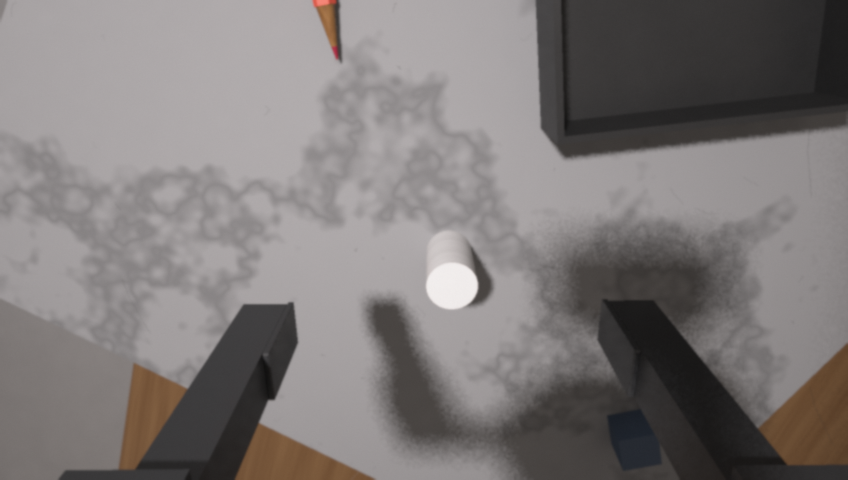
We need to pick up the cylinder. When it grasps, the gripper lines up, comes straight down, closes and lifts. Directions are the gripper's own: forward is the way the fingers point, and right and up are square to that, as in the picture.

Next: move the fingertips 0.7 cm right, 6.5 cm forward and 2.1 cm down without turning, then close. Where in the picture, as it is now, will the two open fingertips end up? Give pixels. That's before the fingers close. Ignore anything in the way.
(349, 291) and (568, 289)

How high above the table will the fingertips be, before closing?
4.6 cm

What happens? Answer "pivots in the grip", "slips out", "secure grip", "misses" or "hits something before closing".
misses
